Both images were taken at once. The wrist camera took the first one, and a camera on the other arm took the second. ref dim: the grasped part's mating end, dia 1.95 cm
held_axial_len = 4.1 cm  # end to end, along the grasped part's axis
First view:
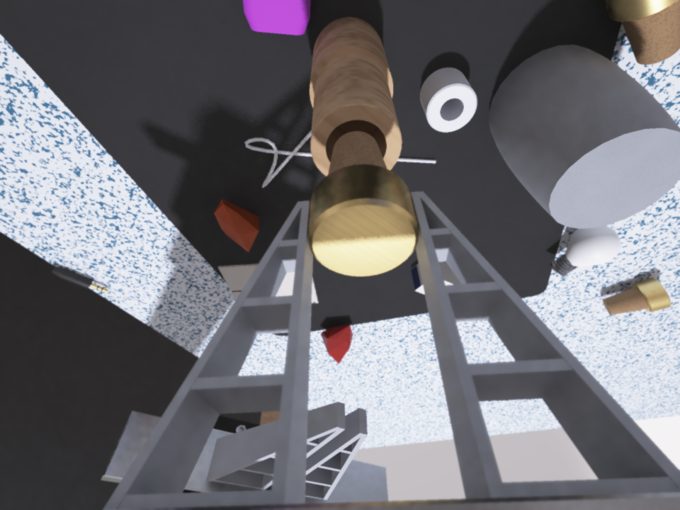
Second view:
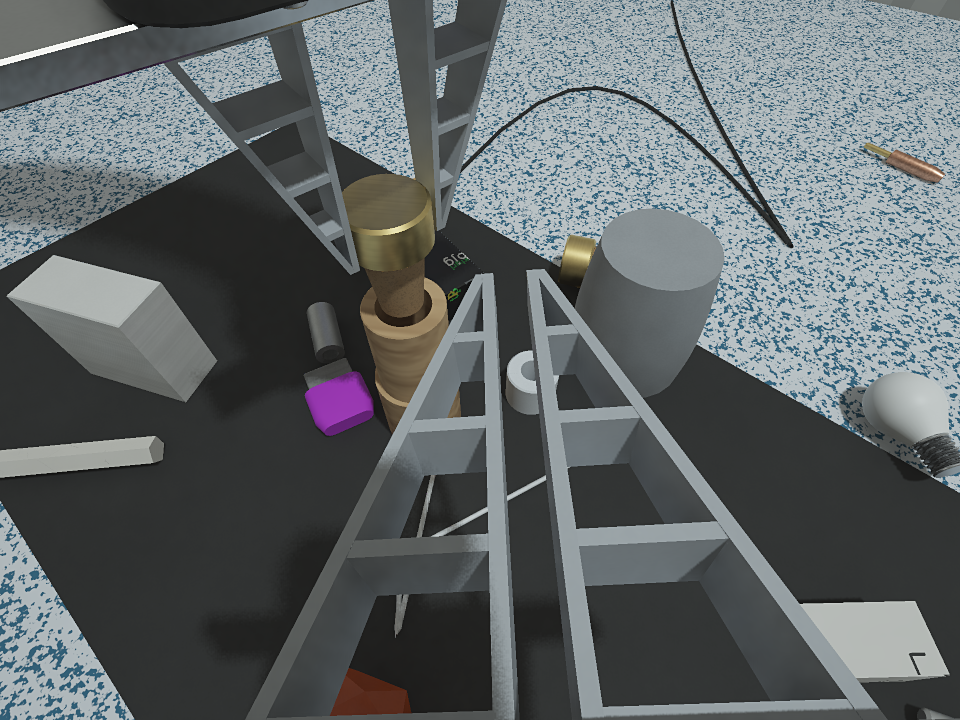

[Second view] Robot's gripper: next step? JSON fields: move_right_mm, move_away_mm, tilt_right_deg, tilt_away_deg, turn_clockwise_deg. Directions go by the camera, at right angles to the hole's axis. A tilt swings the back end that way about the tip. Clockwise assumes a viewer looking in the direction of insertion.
{"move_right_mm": 0.2, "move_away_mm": 0.1, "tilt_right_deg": 0, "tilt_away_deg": 0, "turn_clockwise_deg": 0}
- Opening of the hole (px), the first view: (356, 148)
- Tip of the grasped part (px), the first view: (355, 152)
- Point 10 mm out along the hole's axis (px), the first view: (357, 166)
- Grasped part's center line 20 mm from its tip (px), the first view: (359, 190)
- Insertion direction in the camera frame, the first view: [-0.02, -0.75, 0.66]
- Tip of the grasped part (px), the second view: (402, 300)
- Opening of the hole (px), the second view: (403, 304)
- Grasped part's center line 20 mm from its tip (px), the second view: (393, 257)
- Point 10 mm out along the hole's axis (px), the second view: (399, 284)
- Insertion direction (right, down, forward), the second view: [0.01, 0.59, 0.81]
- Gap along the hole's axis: 2.1 mm
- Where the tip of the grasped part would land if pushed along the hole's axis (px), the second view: (402, 304)
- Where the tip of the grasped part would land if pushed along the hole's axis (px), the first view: (355, 149)
